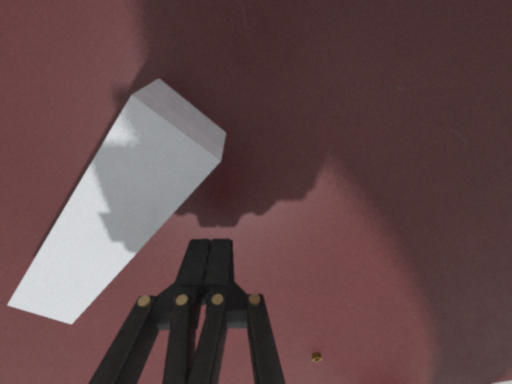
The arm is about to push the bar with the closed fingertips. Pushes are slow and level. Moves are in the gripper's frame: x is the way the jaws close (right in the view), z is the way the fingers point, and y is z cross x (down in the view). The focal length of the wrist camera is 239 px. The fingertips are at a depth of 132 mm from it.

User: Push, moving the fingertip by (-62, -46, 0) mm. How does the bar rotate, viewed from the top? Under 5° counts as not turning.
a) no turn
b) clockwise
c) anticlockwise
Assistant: c
